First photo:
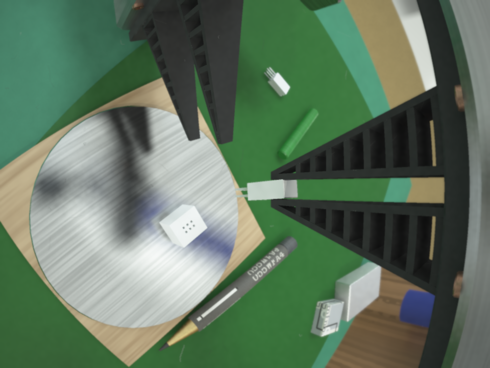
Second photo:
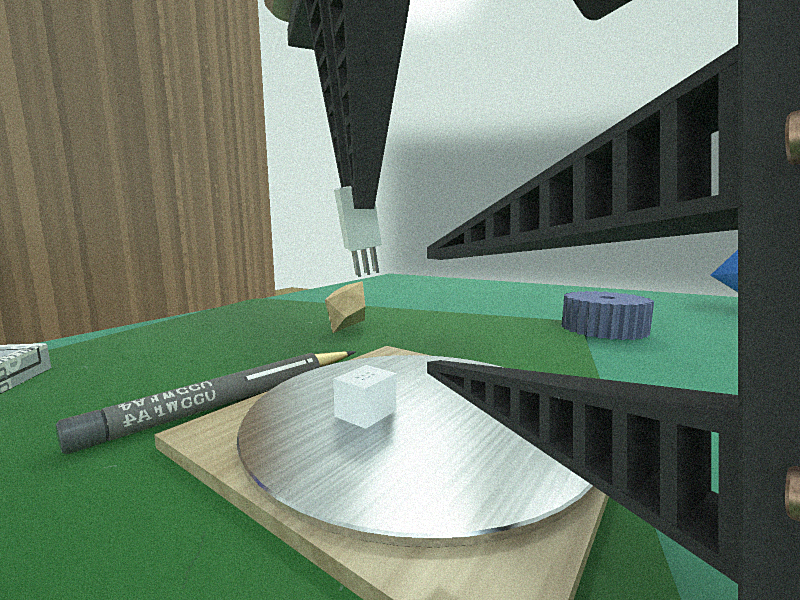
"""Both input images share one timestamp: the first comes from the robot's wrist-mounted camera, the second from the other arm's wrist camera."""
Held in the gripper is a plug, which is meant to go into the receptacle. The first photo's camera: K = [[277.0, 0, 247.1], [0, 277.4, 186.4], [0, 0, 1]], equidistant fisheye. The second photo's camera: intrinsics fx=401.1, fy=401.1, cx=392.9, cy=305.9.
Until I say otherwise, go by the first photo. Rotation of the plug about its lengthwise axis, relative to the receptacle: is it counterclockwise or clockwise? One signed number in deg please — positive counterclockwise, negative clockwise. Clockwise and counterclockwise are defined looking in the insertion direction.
-33

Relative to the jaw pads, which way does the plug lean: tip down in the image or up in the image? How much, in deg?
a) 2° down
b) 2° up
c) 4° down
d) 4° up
c

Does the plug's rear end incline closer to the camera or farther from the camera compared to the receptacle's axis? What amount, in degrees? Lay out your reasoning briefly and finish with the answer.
If it were straight, the plug would be seen about 38° from end-on
It's seen about 48° from end-on
Its rear end leans 48 - 38 = 10° farther from the camera, so its tip points closer to the camera
Answer: Farther, 10°

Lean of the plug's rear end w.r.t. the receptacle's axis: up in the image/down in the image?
Up
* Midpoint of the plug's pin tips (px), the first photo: (240, 192)
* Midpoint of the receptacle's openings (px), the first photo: (189, 226)
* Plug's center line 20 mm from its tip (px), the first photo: (283, 189)
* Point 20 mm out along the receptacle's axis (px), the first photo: (210, 232)
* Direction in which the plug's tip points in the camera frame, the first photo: [-0.75, 0.07, 0.65]
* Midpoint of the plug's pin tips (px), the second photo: (367, 273)
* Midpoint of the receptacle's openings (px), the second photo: (365, 375)
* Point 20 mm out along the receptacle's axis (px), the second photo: (364, 316)
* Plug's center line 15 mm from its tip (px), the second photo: (358, 217)
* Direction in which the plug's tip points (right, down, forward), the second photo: [0.14, 0.94, 0.32]
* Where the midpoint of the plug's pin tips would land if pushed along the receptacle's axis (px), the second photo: (369, 397)
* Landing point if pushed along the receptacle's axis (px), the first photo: (195, 191)
